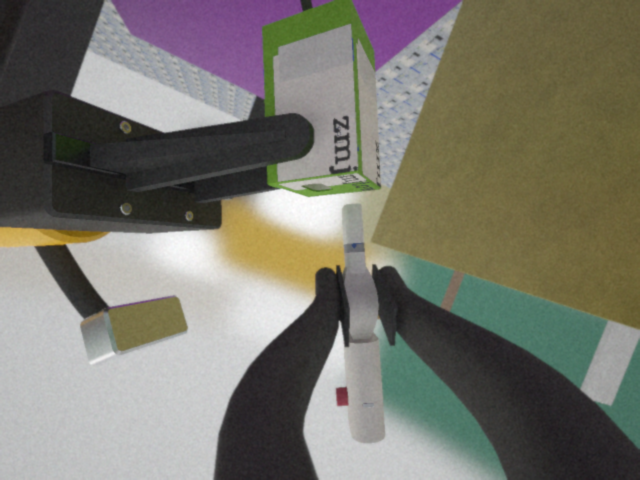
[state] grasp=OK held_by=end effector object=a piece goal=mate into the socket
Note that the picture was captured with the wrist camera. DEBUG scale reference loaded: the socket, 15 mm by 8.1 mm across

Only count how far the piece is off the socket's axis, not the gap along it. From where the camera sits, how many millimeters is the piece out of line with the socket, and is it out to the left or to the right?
11.7 mm, to the right
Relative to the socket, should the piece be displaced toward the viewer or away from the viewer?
Toward the viewer
